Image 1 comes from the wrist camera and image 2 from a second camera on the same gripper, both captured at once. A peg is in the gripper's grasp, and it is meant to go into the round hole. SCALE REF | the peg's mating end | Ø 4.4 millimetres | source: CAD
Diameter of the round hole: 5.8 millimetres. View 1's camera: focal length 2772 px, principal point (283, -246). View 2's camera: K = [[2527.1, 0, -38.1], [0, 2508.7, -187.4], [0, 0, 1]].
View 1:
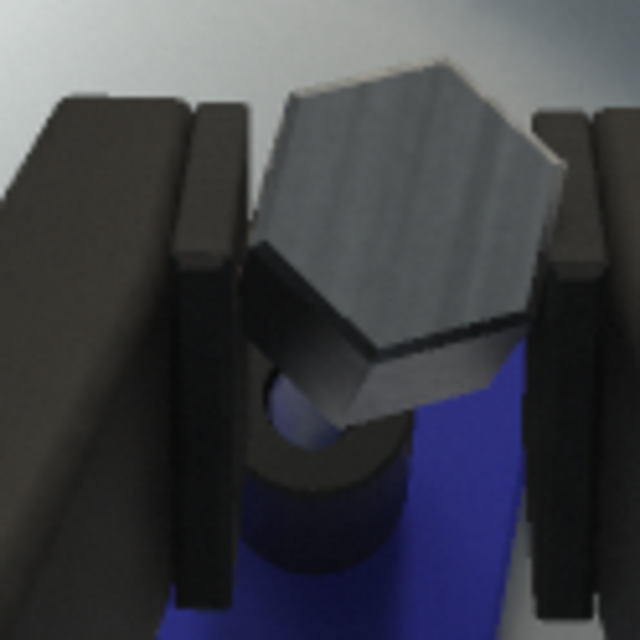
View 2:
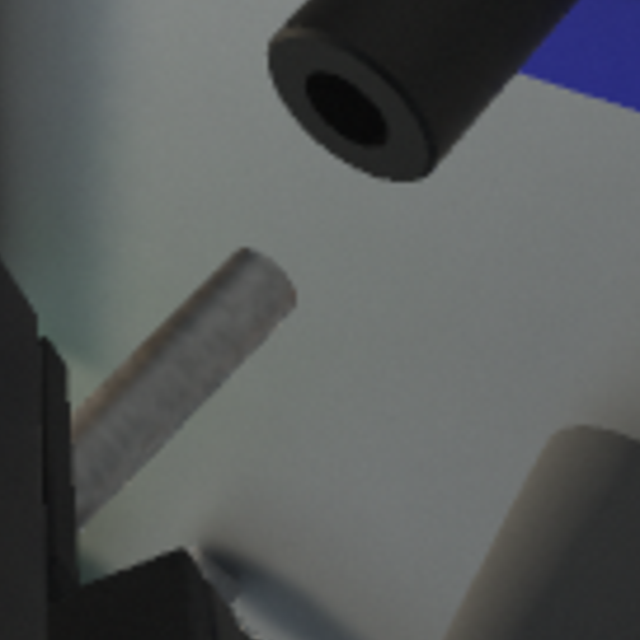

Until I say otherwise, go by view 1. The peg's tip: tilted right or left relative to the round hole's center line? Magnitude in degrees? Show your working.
Tip at (311, 406)
30 mm back along its center line: (388, 250)
If it were straight, that would be at (308, 207)
The difference has a component of 78.7 px right
At about 23.51 px/mm, that's 78.7 / 23.51 = 3.3 mm
Its rear end leans asin(3.3 / 30) = 6° that way, so its tip points left
Final answer: 6° left

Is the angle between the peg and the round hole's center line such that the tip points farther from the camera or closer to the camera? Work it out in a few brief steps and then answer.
Tip at (311, 406)
30 mm back along its center line: (388, 250)
If it were straight, that would be at (308, 207)
The difference has a component of 41.9 px closer to the camera
At about 22.29 px/mm, that's 41.9 / 22.29 = 1.9 mm
Its rear end leans asin(1.9 / 30) = 4° that way, so its tip points farther from the camera
Final answer: farther

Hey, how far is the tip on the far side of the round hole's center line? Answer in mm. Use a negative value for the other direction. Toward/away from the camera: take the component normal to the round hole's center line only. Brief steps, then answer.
View 1: tip at (311, 406), round hole at (313, 394)
View 2: tip at (264, 281), round hole at (346, 109)
Let g be the gap along the axis, d the offset away from view 1's camera, and s the offset to the right in view 1
s ≈ -0.1 mm
In view 1 it looks -0.6 mm out along the axis: 0.28 g + 0.96 d = -0.6
In view 2 it looks 9.8 mm out along the axis: 0.88 g + 0.38 d - 0.28 s = 9.8
Solving: g = 13.0 mm, d = -4.4 mm
Final answer: -4.4
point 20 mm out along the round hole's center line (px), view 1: (312, 281)
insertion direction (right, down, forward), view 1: [0.01, 0.49, 0.87]
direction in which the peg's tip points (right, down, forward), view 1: [-0.10, 0.43, 0.90]
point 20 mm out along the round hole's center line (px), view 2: (127, 355)
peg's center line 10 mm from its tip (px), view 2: (146, 400)
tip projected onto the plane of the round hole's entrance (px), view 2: (403, 121)
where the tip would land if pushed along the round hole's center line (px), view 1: (312, 471)

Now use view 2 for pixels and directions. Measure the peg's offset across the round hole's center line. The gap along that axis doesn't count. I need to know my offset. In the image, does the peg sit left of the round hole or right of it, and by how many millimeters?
Right of it, 2.8 mm

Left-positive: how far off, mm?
-2.8 mm

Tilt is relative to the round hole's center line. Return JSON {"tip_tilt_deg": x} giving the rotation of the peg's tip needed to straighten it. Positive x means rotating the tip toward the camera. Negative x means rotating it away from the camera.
{"tip_tilt_deg": 7}

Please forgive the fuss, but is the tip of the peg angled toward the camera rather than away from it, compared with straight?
No
